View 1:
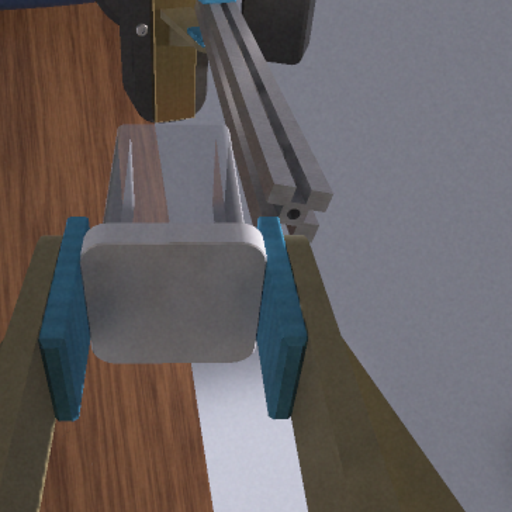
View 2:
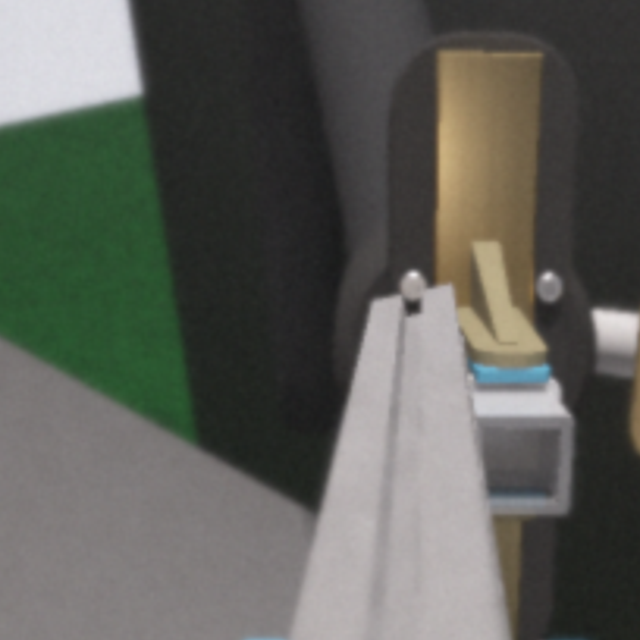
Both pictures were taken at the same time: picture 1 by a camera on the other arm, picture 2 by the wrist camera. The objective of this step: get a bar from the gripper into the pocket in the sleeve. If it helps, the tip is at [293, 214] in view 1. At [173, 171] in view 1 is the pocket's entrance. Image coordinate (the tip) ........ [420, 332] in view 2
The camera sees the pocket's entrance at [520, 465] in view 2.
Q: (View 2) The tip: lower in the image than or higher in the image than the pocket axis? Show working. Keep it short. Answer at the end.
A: Tip at [420, 332], pocket at [520, 465]
Gap along the axis ≈ 9.2 mm
Pushed straight in, it lands at [417, 322]
Its miss has a component of 144.0 px up in the image
Scale that way ≈ 7.35 px/mm
Offset = 144.0 / 7.35 = 19.6 mm
=> Higher
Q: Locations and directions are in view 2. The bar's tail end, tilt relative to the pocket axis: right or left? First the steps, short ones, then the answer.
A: Tip at [420, 332]
50 mm back along its center line: [419, 433]
If it were straight, that would be at [448, 410]
The difference has a component of 29.1 px left
At about 11.29 px/mm, that's 29.1 / 11.29 = 2.6 mm
Its tail end leans asin(2.6 / 50) = 3° that way, so its tip points right
=> Left
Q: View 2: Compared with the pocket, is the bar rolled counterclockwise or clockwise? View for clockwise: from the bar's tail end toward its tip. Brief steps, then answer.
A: Across its tip, its midline runs from [381, 340] to [459, 323]
Matched to the pocket, that would run from [380, 331] to [460, 332]
So it's rolled about 13° counterclockwise
=> Counterclockwise
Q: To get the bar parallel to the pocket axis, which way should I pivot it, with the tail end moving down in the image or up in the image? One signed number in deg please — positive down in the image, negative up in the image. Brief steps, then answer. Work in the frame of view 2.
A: Tip at [420, 332]
50 mm back along its center line: [419, 433]
If it were straight, that would be at [448, 410]
The difference has a component of 23.0 px down in the image
At about 11.2 px/mm, that's 23.0 / 11.2 = 2.1 mm
Its tail end leans asin(2.1 / 50) = 2° that way, so its tip points up in the image
=> -2
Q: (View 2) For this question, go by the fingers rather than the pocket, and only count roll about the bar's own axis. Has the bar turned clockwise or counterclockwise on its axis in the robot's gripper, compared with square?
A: Counterclockwise
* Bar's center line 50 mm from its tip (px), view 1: [246, 91]
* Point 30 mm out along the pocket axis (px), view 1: [173, 75]
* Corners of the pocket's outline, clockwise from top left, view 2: [483, 427], [561, 427], [557, 503], [481, 503]
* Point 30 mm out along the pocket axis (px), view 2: [553, 527]
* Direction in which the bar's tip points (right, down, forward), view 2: [0.00, -0.38, 0.92]
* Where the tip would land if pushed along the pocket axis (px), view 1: [304, 253]
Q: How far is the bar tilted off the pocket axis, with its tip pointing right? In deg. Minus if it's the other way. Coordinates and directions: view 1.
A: +3
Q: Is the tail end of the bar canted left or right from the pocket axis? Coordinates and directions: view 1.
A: Left
